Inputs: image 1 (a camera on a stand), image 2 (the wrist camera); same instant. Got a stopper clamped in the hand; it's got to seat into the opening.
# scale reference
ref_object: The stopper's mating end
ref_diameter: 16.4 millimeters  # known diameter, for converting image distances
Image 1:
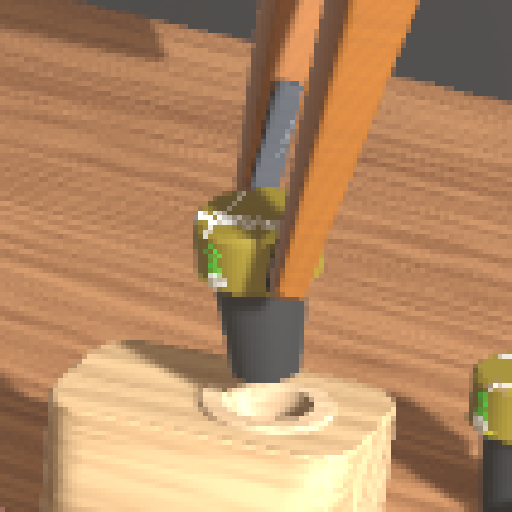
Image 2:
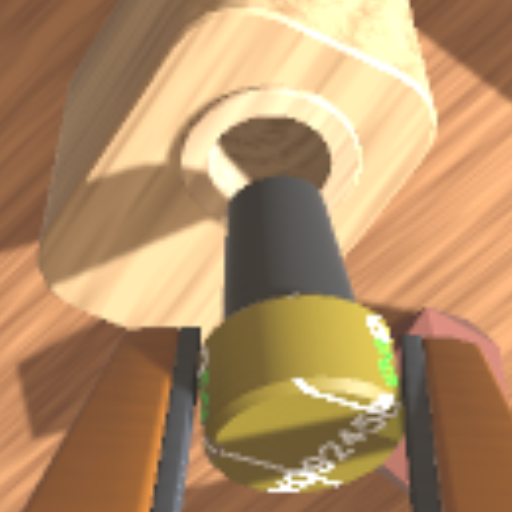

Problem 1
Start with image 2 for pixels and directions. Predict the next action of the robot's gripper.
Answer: Tilt the stopper's back end 4° left and 9° toward the camera, pivoting on its tip. Shift the stopper 1.1 mm toward the camera. Then slide it straight in.
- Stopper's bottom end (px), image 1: (266, 366)
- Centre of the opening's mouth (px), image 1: (267, 401)
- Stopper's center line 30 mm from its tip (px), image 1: (257, 219)
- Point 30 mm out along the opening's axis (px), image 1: (283, 249)
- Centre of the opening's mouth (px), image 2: (270, 164)
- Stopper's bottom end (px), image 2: (275, 208)
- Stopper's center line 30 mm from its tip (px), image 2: (305, 431)
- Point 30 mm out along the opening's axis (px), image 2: (278, 344)
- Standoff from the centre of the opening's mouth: 7.2 mm
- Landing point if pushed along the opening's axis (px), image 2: (273, 170)
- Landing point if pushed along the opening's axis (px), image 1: (262, 402)
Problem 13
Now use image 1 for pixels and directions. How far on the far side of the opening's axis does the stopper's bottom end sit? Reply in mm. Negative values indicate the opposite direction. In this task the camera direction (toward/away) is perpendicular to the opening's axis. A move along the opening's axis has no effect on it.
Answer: -0.7
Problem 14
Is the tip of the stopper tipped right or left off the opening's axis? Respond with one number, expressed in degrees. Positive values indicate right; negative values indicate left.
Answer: 8
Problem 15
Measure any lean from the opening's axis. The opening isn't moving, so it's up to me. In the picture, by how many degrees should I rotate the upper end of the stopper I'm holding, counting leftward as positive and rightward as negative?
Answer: -8°
